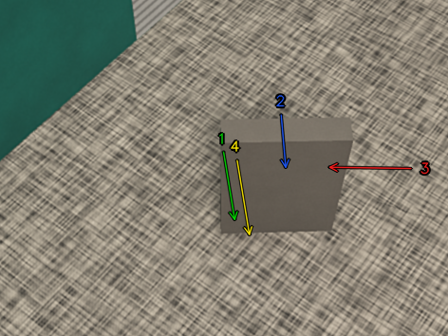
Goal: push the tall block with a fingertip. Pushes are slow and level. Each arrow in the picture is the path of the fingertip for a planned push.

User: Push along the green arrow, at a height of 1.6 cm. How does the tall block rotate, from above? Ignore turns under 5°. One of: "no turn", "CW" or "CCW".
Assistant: CCW
